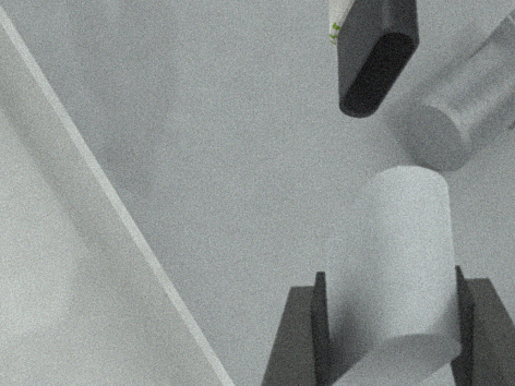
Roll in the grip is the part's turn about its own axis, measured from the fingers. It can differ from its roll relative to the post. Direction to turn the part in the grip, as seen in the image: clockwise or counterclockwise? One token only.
counterclockwise
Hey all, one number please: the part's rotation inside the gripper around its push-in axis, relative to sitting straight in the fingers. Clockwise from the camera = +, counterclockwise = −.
25°
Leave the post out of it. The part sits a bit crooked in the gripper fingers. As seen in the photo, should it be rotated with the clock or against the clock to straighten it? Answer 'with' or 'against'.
against
